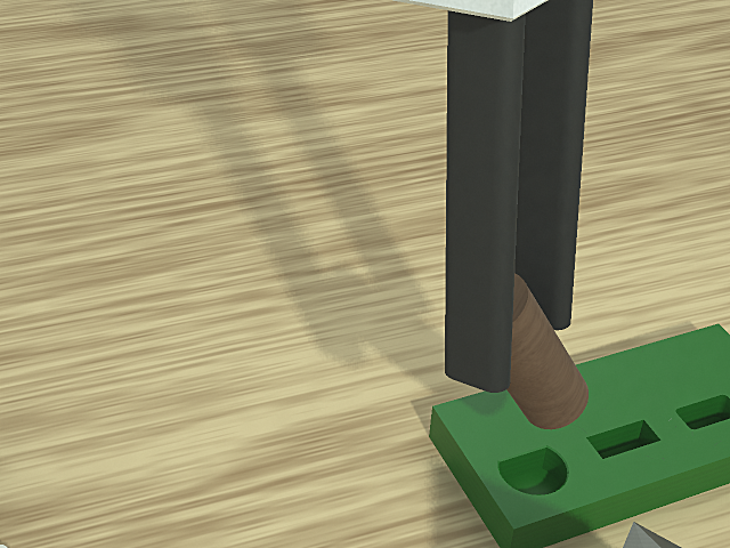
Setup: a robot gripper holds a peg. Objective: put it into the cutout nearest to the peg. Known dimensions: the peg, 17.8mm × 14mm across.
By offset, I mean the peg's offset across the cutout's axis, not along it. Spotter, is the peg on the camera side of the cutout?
Yes
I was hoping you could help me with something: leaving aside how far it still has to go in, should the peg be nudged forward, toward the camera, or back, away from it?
back
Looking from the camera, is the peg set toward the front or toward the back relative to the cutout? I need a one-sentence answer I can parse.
It is set toward the front.
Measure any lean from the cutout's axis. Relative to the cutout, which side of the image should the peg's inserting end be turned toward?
Left
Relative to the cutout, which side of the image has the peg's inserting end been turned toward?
Right
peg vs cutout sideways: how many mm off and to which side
2 mm, right
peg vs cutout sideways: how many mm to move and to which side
2 mm, left
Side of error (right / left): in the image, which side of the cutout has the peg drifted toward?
Right
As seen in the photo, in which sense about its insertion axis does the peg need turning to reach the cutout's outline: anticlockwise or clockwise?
clockwise
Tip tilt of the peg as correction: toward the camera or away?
As correction, the tip should be tilted 18.3° toward the camera.
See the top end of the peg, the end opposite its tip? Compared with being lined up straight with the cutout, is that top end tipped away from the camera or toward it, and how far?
Toward the camera, 18.3 degrees.
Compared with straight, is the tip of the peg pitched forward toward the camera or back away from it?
The tip is pitched back away from the camera.
